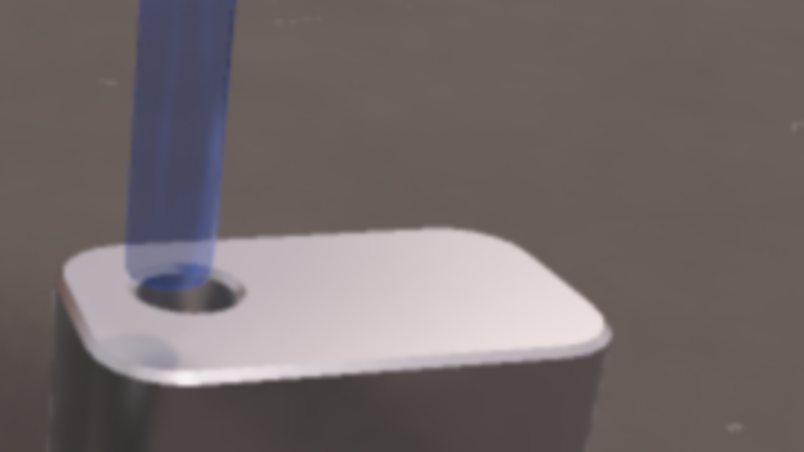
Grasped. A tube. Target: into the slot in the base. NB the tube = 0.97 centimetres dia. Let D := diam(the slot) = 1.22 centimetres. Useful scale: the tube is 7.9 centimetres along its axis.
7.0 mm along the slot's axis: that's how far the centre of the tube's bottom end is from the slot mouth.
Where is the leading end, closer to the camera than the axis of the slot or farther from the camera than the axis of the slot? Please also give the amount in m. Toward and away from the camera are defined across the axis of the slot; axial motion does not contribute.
Closer, 0.0116 m
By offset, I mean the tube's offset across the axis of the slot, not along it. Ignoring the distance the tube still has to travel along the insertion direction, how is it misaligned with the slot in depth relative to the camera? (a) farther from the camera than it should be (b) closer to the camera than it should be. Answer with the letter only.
b
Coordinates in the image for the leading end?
(168, 273)
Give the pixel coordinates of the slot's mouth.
(186, 287)
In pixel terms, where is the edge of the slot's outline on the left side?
(135, 283)
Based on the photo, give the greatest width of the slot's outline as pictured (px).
102 px
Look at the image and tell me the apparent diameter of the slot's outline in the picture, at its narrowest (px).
43 px
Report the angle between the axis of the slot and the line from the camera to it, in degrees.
65 degrees
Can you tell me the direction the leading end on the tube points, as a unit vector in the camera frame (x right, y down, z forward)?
[-0.03, 0.92, 0.39]
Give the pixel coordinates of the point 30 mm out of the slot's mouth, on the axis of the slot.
(205, 44)
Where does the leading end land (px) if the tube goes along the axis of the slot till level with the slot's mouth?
(163, 329)
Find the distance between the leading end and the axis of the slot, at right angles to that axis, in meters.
0.0118 m
